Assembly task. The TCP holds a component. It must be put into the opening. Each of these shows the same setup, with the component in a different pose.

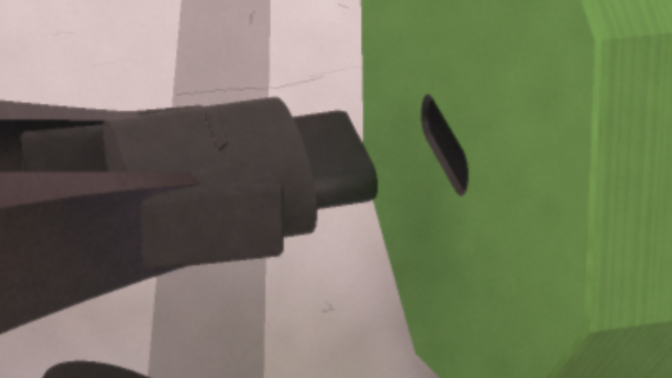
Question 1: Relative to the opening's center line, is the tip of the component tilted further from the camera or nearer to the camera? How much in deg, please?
nearer, 1 degree

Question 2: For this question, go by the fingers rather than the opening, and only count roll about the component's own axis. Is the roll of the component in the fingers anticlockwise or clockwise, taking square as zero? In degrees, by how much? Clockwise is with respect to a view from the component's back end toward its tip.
clockwise, 21 degrees
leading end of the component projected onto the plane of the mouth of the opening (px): (444, 144)
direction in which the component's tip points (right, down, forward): [0.97, -0.17, 0.15]

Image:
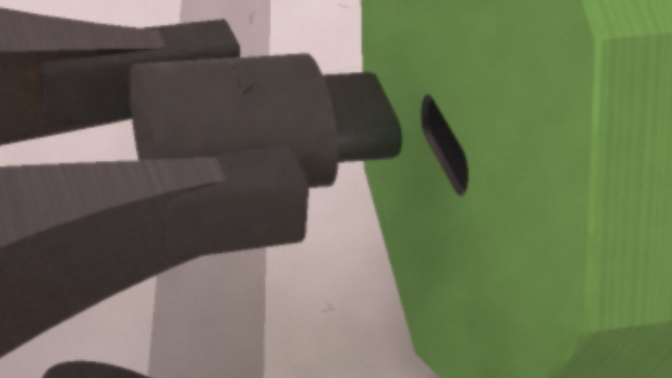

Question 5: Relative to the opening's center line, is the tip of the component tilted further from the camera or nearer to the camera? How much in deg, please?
nearer, 3 degrees

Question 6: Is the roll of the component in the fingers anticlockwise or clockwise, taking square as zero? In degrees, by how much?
0 degrees
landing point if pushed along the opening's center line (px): (446, 106)
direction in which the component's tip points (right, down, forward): [0.99, -0.10, 0.14]

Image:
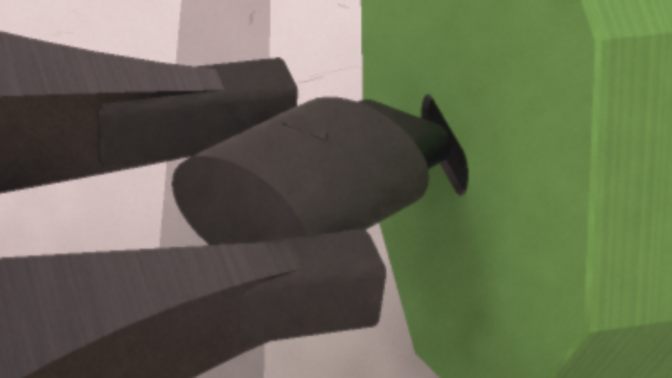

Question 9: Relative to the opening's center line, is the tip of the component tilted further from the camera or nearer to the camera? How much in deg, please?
further, 28 degrees

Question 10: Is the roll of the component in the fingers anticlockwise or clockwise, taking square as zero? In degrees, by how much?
anticlockwise, 11 degrees
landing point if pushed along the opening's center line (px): (434, 125)
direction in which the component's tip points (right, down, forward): [0.71, -0.44, 0.55]

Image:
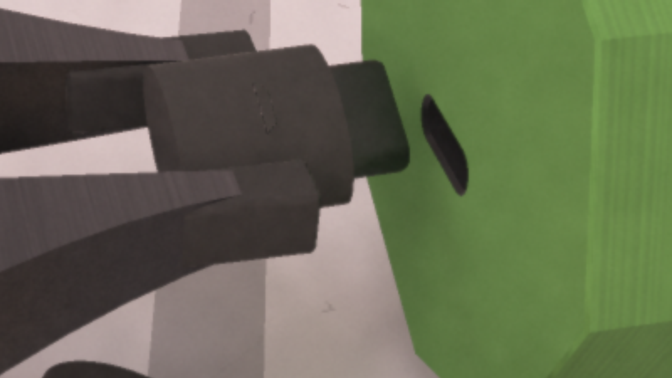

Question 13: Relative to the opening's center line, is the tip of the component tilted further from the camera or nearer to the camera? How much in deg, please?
further, 2 degrees

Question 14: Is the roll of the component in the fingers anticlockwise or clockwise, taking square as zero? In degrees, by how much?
clockwise, 25 degrees
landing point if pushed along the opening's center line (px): (424, 110)
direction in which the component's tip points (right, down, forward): [0.96, -0.18, 0.21]

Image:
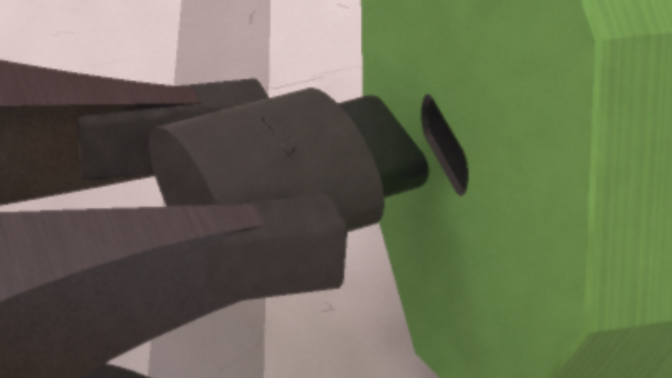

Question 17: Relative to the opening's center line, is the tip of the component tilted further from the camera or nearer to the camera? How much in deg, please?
further, 11 degrees

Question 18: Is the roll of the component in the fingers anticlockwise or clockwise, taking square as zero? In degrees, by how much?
clockwise, 16 degrees
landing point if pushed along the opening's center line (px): (427, 135)
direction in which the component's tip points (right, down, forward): [0.89, -0.30, 0.33]

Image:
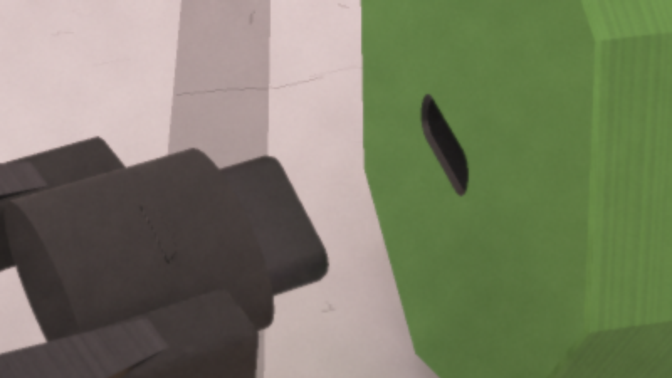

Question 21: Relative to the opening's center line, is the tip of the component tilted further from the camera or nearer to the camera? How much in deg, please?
further, 11 degrees

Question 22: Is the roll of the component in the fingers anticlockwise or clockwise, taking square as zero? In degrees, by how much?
clockwise, 23 degrees
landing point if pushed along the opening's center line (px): (517, 188)
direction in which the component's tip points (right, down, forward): [0.89, -0.32, 0.34]

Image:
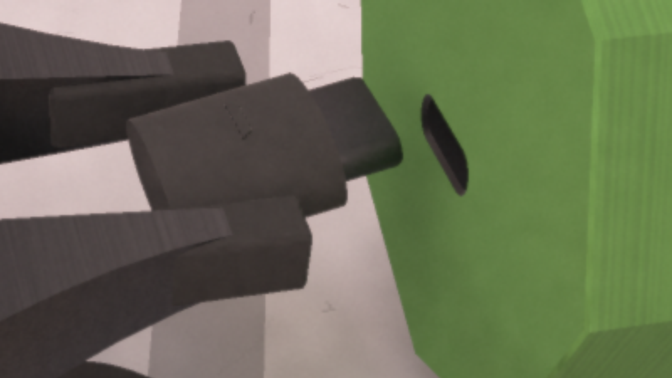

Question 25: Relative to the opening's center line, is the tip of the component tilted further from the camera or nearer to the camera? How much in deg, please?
nearer, 2 degrees

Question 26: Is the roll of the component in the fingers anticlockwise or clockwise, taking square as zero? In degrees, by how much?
0 degrees
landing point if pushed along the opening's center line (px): (433, 113)
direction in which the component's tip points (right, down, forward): [0.95, -0.30, 0.12]

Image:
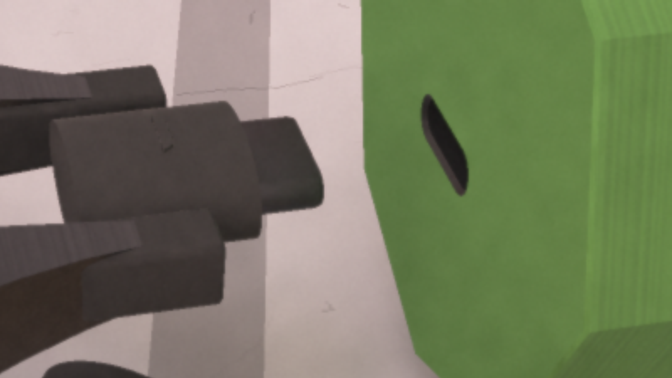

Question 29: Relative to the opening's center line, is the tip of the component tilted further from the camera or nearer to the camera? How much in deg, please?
0 degrees

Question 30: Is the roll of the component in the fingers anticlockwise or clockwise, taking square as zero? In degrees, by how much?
0 degrees
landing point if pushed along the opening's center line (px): (444, 144)
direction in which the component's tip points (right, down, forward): [0.97, -0.15, 0.18]
